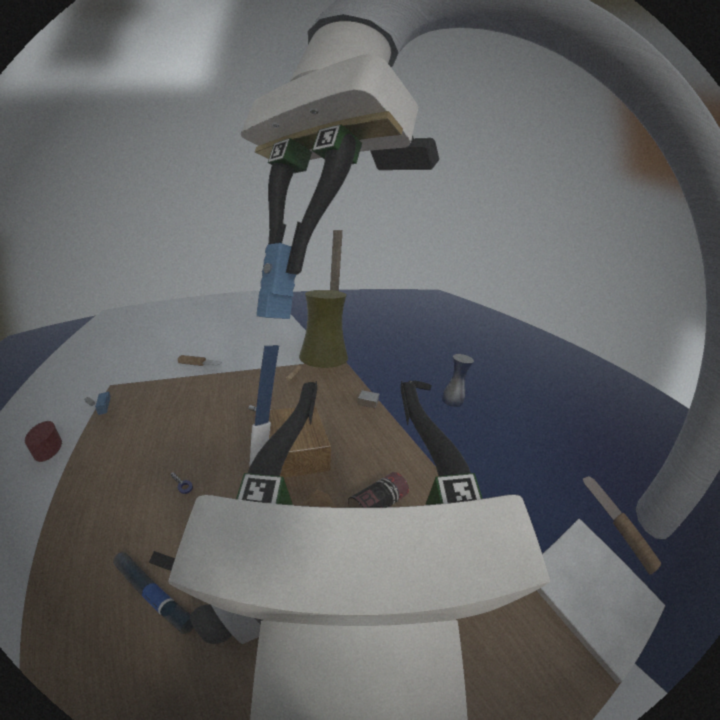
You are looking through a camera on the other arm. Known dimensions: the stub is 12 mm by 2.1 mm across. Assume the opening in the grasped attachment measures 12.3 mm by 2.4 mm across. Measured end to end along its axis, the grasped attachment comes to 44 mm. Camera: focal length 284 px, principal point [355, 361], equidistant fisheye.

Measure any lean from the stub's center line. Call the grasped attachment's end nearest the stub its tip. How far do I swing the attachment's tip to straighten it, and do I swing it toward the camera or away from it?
4°, away from the camera
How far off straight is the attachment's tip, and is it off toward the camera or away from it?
4°, toward the camera
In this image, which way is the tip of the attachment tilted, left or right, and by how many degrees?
Right, 4 degrees
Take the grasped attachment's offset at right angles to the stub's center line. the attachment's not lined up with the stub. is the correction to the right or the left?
to the right
